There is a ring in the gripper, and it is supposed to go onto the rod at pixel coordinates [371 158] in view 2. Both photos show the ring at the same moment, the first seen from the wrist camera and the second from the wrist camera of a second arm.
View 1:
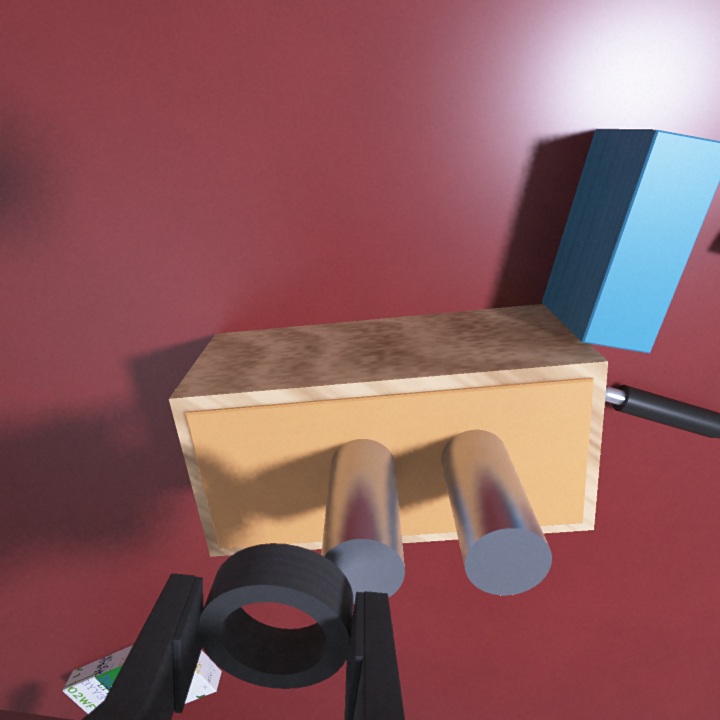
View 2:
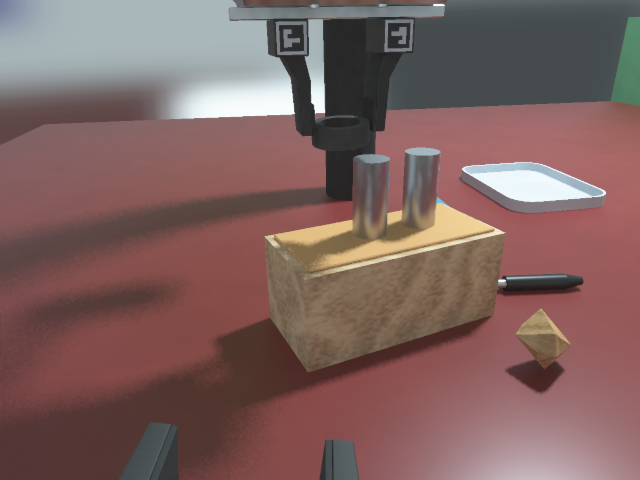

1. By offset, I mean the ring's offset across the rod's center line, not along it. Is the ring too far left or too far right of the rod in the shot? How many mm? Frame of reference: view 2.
Left, 17.9 mm
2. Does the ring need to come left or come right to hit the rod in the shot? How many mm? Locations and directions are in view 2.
Right, 17.9 mm
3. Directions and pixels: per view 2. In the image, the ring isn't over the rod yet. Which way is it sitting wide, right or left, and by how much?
Left, 17.9 mm
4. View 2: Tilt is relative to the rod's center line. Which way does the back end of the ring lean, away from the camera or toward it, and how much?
Toward the camera, 4 degrees.
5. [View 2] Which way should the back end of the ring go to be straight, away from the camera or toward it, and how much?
Away from the camera, 4 degrees.
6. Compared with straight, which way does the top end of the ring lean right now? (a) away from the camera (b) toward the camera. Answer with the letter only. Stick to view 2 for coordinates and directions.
b
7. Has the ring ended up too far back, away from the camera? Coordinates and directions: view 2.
No
